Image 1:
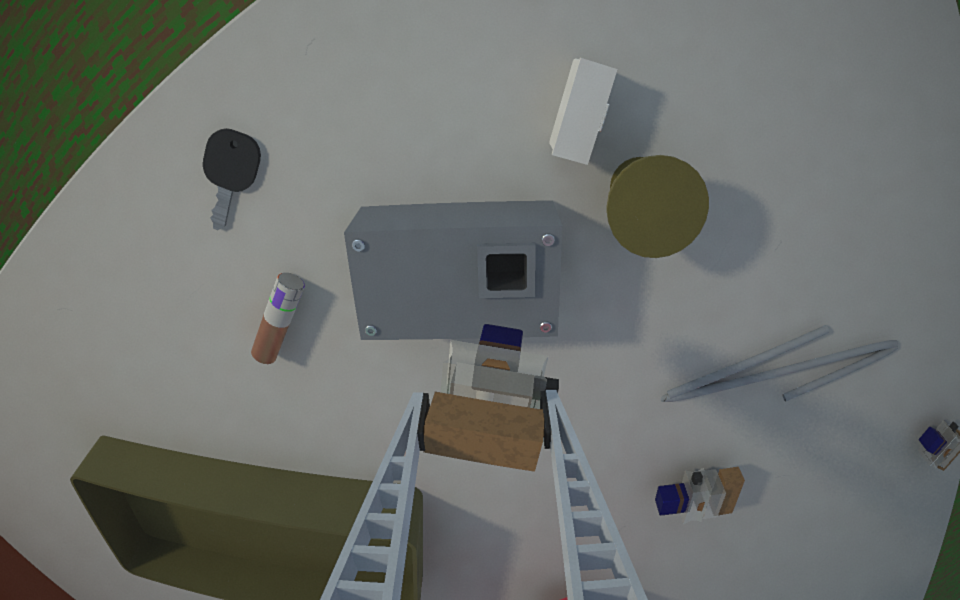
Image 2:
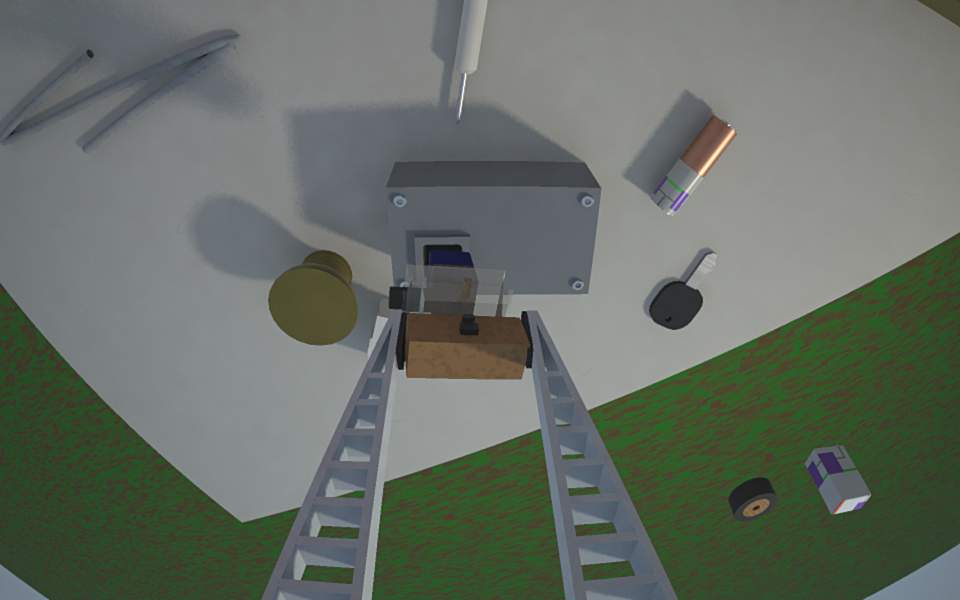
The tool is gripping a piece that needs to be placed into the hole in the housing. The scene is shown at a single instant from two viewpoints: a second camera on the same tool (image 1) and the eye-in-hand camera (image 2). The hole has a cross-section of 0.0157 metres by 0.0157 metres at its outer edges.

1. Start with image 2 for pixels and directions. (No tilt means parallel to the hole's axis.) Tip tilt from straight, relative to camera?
1.6° away from the camera.
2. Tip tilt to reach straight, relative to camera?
1.6° toward the camera.
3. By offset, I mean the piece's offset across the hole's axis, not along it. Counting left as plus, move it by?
2.0 mm
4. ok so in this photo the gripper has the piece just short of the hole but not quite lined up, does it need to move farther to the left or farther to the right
farther to the left
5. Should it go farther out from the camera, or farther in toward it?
Farther out from the camera, 14.0 mm.
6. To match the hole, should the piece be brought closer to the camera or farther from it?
Farther
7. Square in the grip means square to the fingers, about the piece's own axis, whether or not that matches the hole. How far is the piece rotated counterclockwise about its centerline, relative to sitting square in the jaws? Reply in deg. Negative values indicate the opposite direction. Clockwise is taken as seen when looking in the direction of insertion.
-8.1
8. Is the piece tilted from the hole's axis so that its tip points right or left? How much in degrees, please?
7.1 degrees left
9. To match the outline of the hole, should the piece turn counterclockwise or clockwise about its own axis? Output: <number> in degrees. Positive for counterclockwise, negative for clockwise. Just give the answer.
8.2
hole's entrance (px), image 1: [506, 272]
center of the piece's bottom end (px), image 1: [501, 342]
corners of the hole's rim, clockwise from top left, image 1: [486, 254], [526, 253], [526, 289], [487, 290]
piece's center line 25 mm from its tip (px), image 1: [493, 385]
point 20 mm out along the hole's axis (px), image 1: [508, 296]
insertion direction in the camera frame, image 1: [0.01, -0.48, 0.88]
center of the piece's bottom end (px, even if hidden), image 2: [447, 267]
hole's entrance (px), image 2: [442, 261]
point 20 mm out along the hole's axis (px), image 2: [441, 287]
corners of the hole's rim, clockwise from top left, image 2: [423, 245], [461, 244], [461, 277], [424, 278]
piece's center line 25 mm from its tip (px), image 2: [455, 305]
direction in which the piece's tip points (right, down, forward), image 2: [-0.15, -0.53, 0.84]
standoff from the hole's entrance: 29.2 mm
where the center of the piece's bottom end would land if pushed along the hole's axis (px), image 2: [449, 231]
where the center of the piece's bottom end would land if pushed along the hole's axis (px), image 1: [499, 303]
